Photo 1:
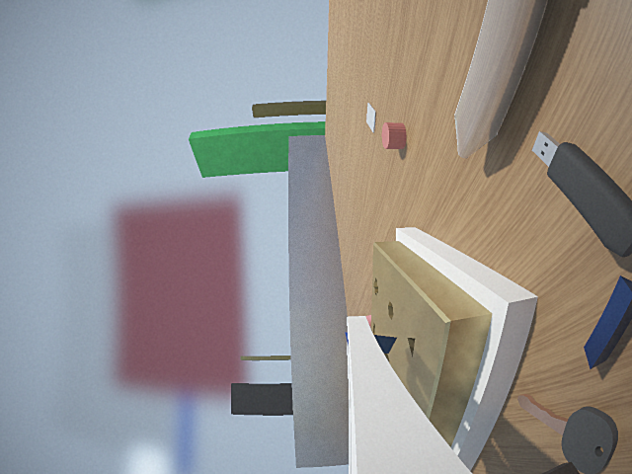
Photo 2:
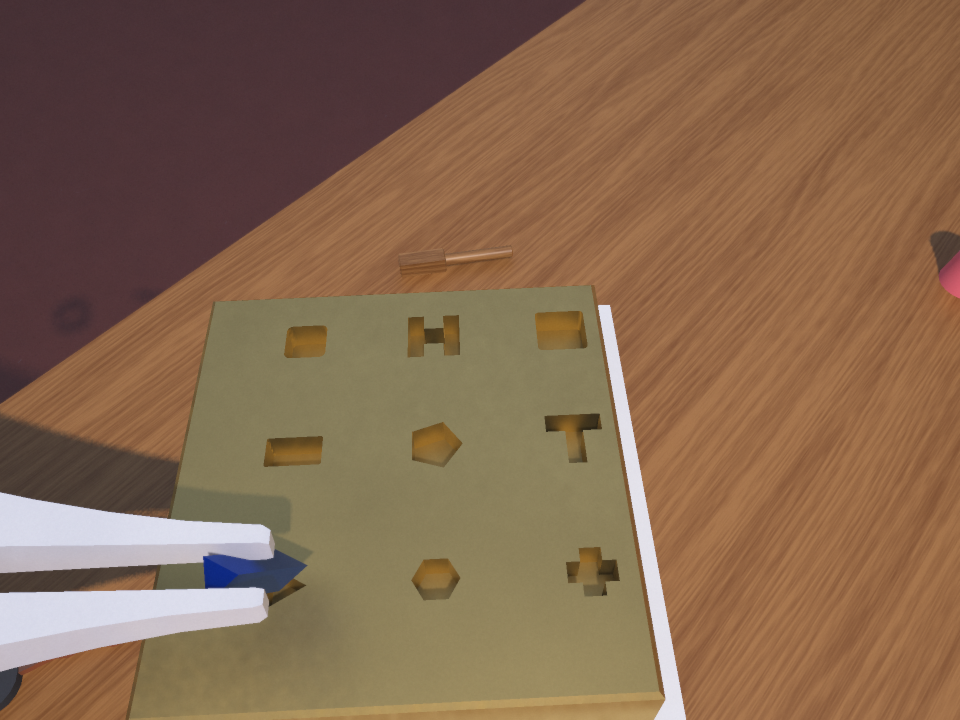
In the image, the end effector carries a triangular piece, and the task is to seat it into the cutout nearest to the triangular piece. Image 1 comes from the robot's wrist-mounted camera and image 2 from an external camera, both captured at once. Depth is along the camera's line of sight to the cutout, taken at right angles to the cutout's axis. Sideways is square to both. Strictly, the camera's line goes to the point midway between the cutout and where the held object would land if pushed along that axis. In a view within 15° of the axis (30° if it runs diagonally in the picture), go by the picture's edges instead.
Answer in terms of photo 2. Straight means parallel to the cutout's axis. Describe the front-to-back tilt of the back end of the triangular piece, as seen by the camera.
Leaning toward the camera
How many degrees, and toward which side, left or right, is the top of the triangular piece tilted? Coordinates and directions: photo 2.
31 degrees, left
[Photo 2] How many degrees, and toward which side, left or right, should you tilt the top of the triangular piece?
31 degrees, right
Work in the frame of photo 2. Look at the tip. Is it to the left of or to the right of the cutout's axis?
right
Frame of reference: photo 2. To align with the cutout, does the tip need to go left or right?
left
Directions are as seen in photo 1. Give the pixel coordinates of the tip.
(389, 342)
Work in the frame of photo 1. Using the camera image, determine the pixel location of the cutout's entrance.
(411, 344)
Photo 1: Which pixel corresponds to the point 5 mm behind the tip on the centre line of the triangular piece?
(383, 342)
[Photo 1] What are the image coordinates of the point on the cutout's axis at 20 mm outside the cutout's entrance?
(374, 349)
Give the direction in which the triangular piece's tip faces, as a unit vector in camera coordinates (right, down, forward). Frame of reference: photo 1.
[0.83, 0.30, 0.47]
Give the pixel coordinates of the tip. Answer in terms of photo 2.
(287, 568)
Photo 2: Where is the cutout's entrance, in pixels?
(278, 586)
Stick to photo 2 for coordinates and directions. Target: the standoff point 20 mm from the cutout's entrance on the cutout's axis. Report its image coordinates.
(260, 554)
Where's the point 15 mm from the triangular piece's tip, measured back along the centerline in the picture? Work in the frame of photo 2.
(250, 573)
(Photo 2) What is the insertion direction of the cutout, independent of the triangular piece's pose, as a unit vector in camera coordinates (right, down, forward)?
[0.02, 0.61, 0.79]
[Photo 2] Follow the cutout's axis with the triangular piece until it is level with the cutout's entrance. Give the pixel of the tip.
(295, 585)
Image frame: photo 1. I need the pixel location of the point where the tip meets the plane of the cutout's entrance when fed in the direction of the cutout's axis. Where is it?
(408, 340)
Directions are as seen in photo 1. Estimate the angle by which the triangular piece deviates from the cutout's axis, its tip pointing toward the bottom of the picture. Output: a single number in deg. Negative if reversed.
8
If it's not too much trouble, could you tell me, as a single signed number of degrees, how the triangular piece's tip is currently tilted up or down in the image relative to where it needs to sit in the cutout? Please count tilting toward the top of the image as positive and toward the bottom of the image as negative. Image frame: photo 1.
-8°
